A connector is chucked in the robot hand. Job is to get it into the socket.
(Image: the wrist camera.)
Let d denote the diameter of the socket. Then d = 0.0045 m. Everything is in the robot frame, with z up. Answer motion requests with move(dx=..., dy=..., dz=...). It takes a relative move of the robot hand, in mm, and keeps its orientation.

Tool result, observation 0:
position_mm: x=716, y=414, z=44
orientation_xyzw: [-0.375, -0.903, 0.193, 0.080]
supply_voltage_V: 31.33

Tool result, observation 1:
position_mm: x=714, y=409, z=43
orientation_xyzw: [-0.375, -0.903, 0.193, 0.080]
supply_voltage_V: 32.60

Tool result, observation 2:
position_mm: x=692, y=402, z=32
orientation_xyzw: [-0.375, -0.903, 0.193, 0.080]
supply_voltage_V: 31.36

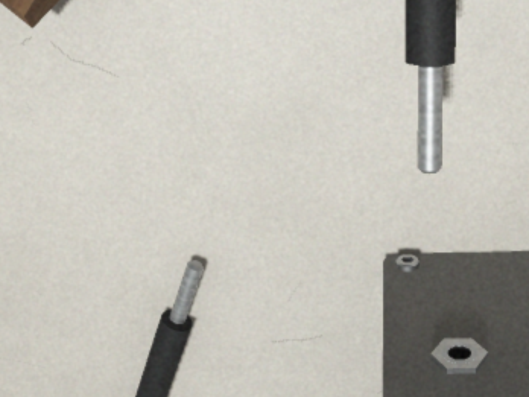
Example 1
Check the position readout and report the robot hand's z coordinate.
32 mm
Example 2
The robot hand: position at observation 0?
x=716, y=414, z=44
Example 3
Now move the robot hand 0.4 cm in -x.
move(dx=-4, dy=0, dz=0)
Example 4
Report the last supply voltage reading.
31.36 V
